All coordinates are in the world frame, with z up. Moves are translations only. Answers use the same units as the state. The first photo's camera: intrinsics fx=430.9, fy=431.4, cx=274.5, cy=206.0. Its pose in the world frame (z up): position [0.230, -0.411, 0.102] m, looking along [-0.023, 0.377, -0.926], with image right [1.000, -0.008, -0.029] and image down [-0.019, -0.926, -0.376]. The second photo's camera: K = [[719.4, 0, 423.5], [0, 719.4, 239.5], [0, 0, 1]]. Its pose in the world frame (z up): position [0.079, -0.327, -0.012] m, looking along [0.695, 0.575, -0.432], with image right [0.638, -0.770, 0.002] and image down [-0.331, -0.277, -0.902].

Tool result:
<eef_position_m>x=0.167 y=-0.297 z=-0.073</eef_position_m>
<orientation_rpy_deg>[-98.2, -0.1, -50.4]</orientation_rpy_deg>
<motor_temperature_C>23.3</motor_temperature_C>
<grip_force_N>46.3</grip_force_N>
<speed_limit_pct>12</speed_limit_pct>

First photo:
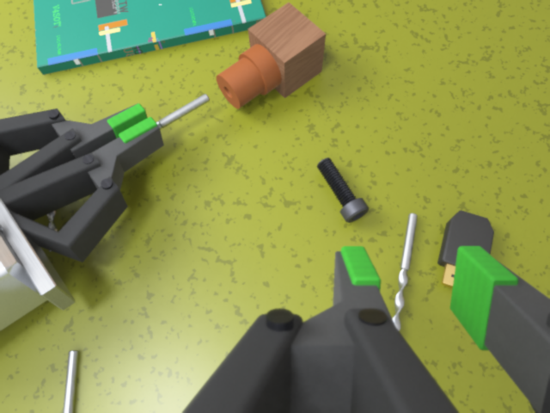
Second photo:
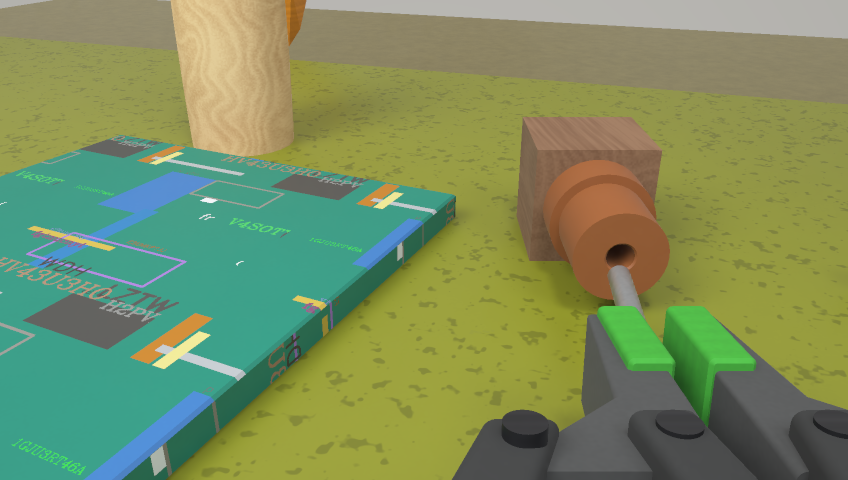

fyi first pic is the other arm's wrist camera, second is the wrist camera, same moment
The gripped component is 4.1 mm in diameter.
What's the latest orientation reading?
[-98.2, -0.1, -50.4]
